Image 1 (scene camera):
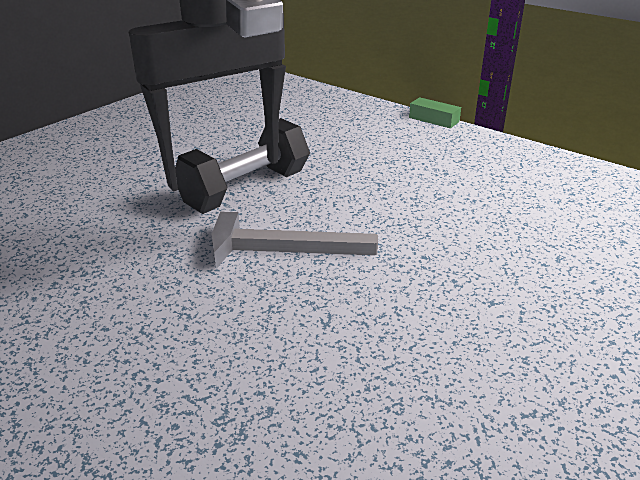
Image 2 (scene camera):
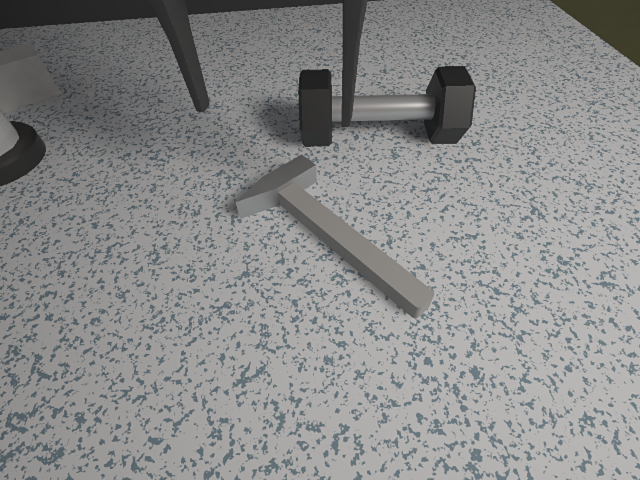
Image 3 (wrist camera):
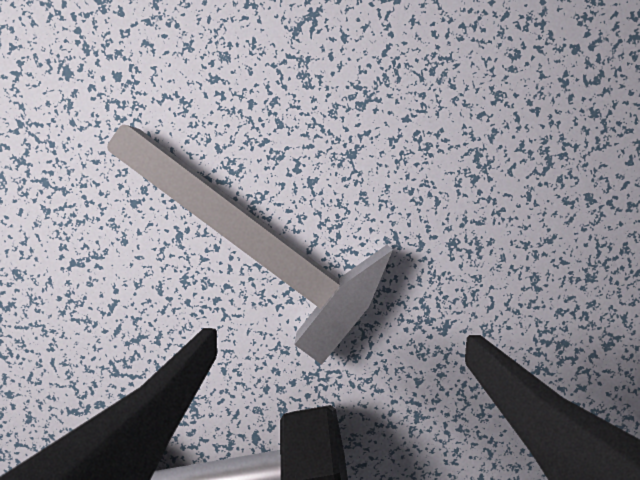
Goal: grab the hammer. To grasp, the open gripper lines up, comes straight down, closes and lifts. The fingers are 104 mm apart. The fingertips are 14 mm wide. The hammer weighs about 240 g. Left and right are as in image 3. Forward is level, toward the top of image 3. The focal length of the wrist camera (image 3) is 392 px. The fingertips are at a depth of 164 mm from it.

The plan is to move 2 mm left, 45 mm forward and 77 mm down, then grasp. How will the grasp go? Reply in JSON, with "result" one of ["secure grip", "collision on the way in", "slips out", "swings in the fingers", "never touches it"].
{"result": "collision on the way in"}
